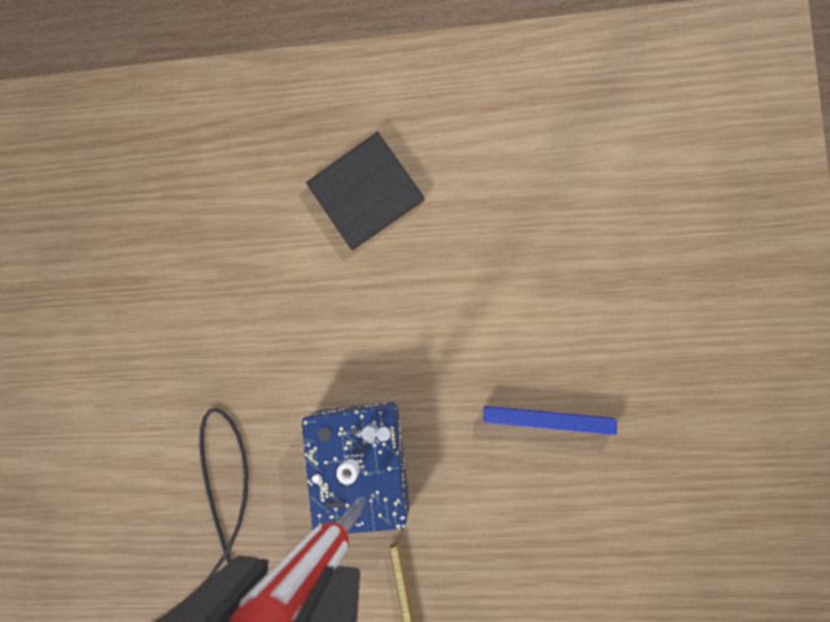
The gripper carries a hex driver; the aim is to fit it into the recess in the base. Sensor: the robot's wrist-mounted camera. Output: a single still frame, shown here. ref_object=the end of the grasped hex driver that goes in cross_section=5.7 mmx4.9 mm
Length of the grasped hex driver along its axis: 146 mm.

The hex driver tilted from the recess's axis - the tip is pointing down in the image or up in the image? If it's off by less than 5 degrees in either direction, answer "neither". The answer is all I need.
Down
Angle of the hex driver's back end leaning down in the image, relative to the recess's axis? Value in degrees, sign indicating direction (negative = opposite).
-11
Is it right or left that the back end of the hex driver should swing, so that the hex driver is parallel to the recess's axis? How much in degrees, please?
Left, 4 degrees
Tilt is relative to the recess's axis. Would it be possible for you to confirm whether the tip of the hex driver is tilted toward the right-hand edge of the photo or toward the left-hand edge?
It is tilted toward the left-hand edge.
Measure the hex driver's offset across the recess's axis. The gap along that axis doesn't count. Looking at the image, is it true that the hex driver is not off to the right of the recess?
No
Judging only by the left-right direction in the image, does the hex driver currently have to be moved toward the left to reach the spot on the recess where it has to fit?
Yes
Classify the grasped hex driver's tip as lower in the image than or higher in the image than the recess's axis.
Lower
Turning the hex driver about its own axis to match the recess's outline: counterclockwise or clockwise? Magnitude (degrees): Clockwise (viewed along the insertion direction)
Hard to tell from this view: somewhere between 6 degrees clockwise and 23 degrees counterclockwise. I'd look again from closer, or from another side.
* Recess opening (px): (346, 473)
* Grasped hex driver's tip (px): (361, 501)
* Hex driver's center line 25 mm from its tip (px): (353, 511)
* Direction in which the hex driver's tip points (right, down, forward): [0.02, 0.25, 0.97]
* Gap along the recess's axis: 2.4 mm
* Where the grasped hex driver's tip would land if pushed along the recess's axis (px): (362, 500)
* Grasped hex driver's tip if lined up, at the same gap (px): (345, 475)
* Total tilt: 12 degrees
